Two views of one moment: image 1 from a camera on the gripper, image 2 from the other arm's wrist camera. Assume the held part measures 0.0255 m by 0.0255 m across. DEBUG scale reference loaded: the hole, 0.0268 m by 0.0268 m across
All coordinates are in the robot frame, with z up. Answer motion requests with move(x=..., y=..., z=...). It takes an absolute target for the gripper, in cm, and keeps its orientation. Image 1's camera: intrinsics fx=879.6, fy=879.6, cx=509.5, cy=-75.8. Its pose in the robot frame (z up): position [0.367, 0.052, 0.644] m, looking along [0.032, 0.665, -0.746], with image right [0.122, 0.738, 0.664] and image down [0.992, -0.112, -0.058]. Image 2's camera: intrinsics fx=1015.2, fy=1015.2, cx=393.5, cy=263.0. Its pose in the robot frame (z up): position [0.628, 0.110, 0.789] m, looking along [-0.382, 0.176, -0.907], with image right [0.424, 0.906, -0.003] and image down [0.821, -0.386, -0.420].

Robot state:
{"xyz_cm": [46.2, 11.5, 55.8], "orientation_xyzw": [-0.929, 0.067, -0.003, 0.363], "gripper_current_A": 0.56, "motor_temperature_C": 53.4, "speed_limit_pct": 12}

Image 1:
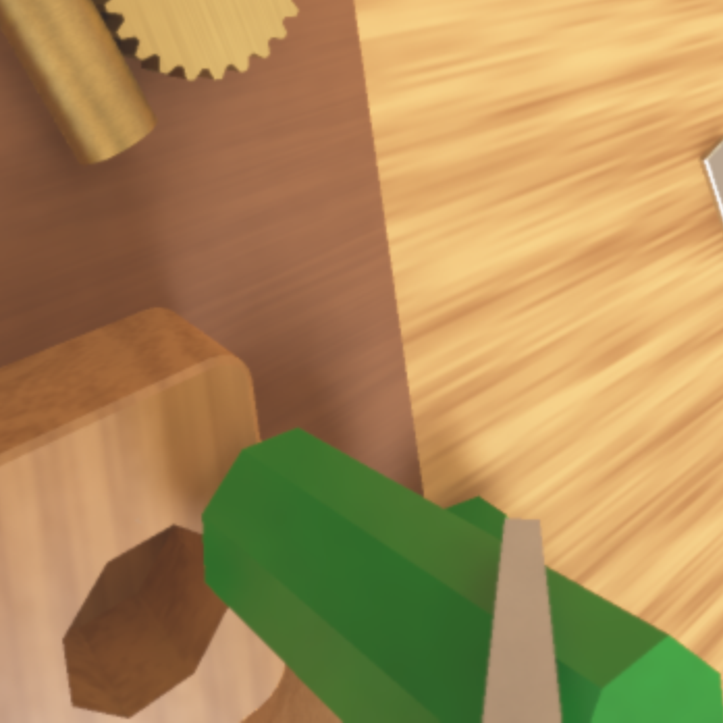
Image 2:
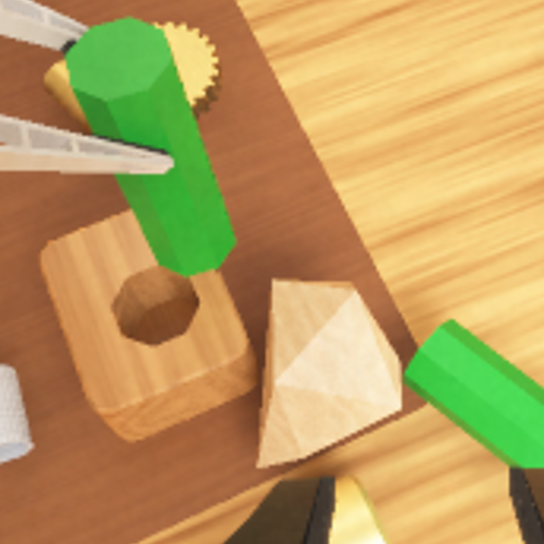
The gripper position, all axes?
[46.2, 11.5, 55.8]
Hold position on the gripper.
move(x=46.2, y=11.5, z=55.8)
